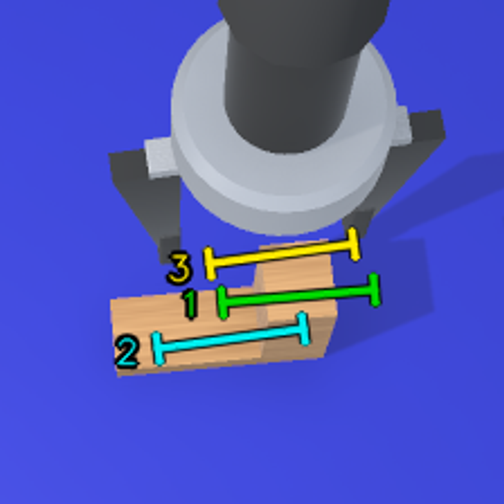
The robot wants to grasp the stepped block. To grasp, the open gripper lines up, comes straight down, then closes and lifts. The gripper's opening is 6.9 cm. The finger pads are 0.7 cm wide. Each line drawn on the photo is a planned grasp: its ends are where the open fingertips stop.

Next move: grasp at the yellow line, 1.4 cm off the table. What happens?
The fingers miss it, and close on air.
